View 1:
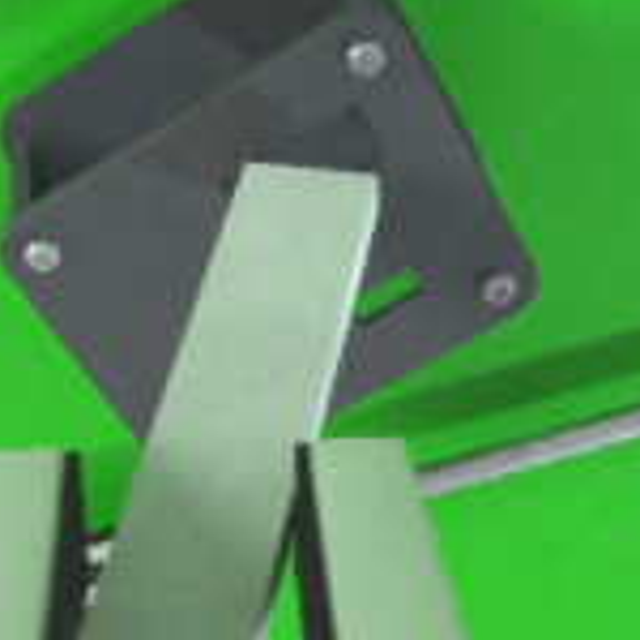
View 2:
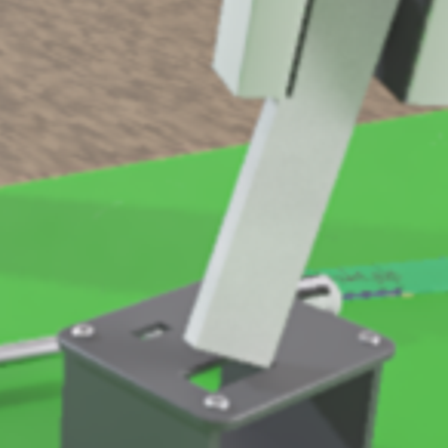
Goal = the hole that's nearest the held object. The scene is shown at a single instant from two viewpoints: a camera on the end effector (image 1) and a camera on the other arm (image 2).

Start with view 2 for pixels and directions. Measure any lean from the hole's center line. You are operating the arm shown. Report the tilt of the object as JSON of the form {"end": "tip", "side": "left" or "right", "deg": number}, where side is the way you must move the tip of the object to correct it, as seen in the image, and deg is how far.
{"end": "tip", "side": "right", "deg": 13}
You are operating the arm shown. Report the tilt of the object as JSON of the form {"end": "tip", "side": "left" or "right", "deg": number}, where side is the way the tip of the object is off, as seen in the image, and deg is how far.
{"end": "tip", "side": "left", "deg": 13}
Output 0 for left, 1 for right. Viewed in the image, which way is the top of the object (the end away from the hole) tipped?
1
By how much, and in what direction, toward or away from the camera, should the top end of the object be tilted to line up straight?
16° toward the camera
